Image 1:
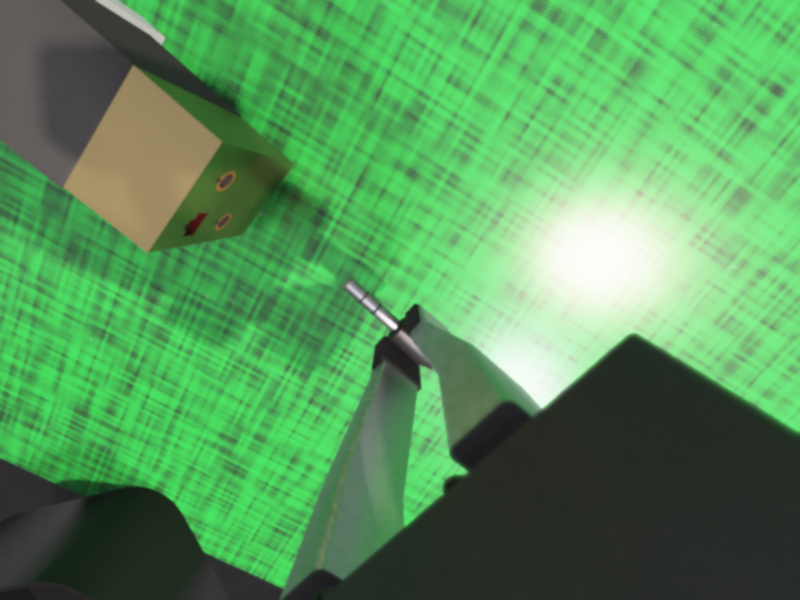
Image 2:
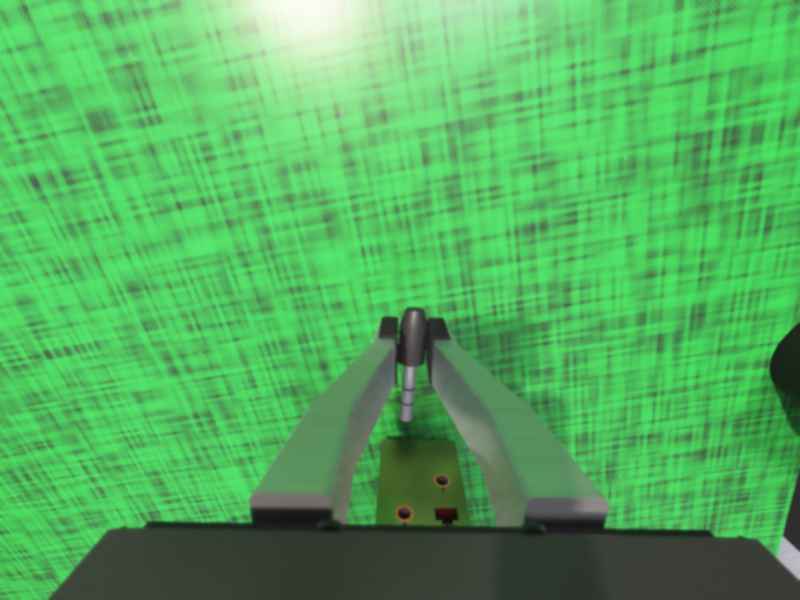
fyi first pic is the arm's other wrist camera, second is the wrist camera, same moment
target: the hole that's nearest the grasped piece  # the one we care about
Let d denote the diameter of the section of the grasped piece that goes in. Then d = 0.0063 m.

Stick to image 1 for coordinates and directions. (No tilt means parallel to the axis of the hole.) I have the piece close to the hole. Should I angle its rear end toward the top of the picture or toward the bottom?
Top

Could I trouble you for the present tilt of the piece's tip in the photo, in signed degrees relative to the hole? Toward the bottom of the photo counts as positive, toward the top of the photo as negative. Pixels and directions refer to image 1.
-1.6°

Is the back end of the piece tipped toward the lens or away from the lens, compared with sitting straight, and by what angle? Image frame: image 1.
Away from the lens, 6.0°

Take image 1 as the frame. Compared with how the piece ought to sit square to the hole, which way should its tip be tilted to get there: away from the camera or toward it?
Away from the camera
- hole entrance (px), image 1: x=226, y=181
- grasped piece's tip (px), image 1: x=346, y=281
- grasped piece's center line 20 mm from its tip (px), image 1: x=380, y=312
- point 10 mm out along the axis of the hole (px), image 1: x=246, y=198
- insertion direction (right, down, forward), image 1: [-0.75, -0.65, -0.14]
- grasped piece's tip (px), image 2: x=405, y=419
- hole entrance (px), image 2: x=404, y=513
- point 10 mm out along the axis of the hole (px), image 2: x=404, y=499
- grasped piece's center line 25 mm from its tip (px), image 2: x=409, y=371
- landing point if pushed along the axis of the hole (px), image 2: x=403, y=514
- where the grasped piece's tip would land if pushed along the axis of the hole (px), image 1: x=226, y=180
